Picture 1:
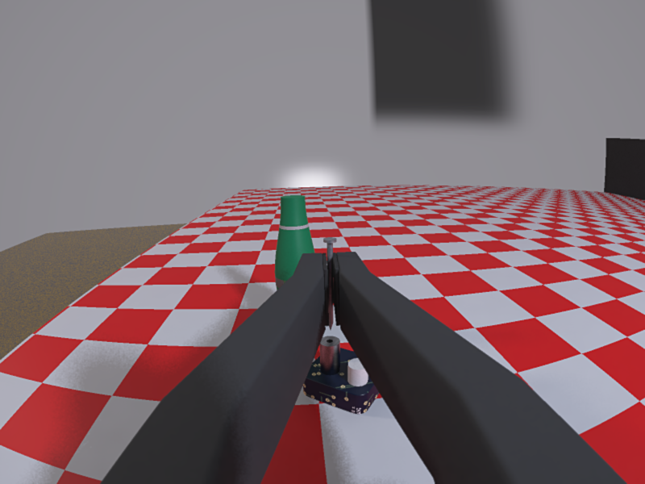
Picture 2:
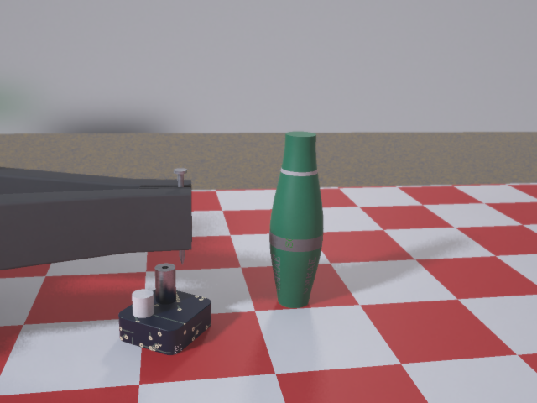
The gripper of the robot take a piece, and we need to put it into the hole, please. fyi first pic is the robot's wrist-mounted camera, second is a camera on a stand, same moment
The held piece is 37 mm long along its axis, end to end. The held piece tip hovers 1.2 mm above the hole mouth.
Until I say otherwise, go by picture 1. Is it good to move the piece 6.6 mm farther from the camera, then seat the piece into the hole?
No. That move goes the wrong way. Move the piece 6.6 mm closer to the camera. Then push it straight in.
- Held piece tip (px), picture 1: [330, 329]
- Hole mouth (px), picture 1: [329, 341]
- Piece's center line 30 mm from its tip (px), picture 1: [330, 258]
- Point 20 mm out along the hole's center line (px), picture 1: [328, 293]
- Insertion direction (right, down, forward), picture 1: [0.02, 0.97, 0.25]
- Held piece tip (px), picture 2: [182, 264]
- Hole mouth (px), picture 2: [165, 267]
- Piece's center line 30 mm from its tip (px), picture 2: [180, 189]
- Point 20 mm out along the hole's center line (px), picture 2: [163, 217]
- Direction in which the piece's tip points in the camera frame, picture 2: [-0.03, 0.95, 0.32]
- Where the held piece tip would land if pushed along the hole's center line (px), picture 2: [182, 267]
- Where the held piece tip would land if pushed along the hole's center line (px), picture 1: [330, 332]
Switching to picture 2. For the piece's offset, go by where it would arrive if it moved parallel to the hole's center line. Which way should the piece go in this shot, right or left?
It should go left.
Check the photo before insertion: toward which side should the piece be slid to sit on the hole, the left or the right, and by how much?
The left, 6.5 mm
